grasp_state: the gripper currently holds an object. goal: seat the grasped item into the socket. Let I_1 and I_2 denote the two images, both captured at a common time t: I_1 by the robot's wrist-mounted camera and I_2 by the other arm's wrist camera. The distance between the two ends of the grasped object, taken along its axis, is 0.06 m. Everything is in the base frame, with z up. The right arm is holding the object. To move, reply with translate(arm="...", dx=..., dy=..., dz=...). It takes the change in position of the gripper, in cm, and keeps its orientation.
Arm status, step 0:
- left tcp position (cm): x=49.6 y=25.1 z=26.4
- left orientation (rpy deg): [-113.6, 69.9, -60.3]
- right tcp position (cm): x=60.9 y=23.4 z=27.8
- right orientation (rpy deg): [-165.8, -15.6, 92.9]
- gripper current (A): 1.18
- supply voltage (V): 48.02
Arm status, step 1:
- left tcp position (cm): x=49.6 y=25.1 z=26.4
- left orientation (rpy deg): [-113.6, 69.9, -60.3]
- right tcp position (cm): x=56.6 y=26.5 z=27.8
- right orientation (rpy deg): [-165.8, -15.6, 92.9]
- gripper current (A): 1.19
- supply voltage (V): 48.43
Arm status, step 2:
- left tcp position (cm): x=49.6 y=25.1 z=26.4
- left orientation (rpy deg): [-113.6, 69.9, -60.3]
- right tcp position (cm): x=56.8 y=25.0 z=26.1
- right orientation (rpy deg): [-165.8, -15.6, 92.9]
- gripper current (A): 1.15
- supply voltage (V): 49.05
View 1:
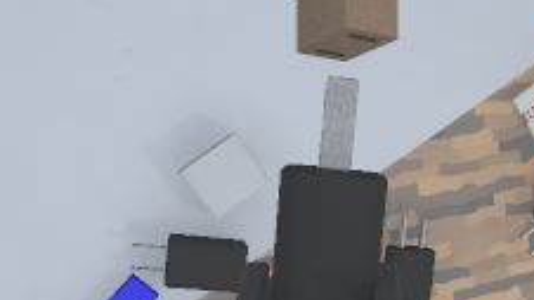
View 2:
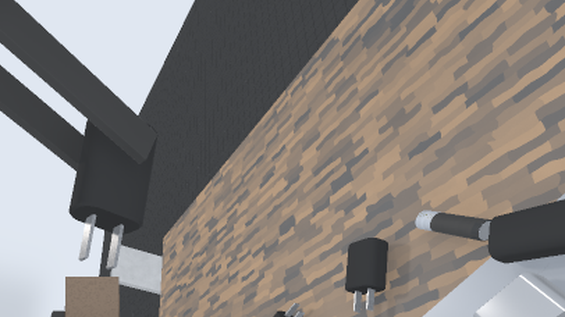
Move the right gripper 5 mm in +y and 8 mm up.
translate(arm="right", dx=0.0, dy=0.5, dz=0.8)
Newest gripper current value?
1.15 A
